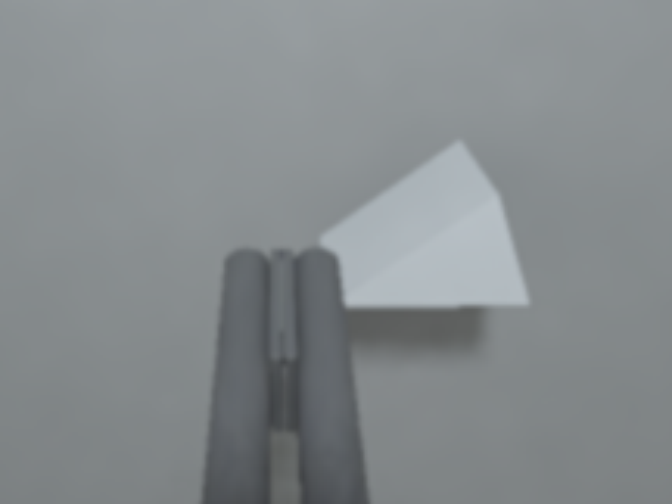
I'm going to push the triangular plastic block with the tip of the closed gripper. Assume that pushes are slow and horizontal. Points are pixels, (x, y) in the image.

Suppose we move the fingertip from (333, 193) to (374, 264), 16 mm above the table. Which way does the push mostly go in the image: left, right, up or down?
down

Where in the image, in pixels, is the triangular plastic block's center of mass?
(435, 234)

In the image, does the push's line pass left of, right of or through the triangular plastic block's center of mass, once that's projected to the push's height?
Left of it

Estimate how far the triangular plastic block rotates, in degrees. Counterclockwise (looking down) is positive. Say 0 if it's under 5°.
44
